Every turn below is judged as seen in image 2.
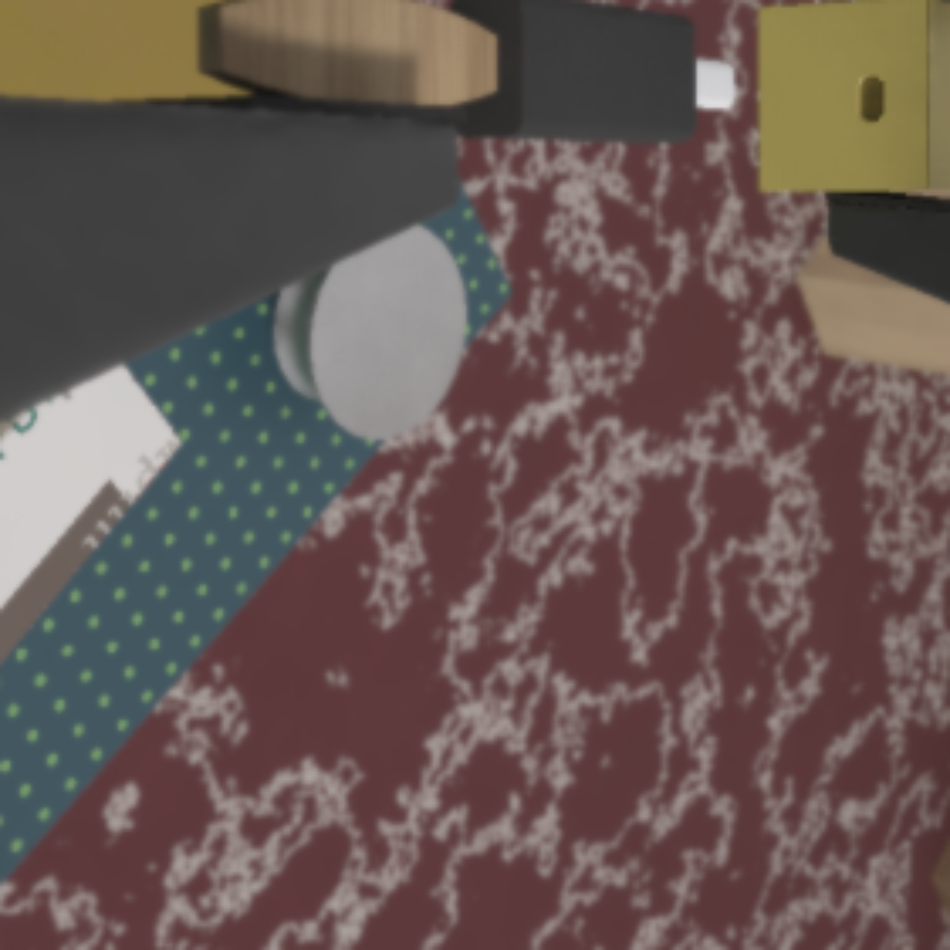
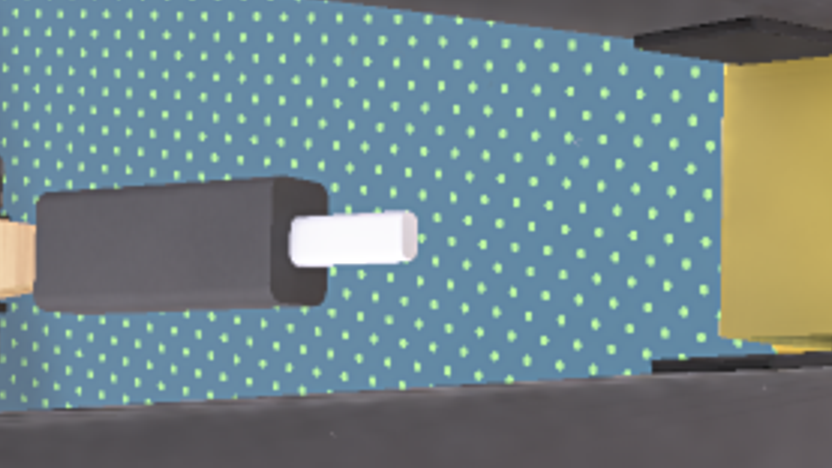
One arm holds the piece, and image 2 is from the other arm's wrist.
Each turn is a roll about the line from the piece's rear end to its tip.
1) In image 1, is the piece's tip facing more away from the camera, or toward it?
Away

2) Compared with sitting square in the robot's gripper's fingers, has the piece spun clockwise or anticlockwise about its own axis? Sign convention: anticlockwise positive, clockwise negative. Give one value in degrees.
0
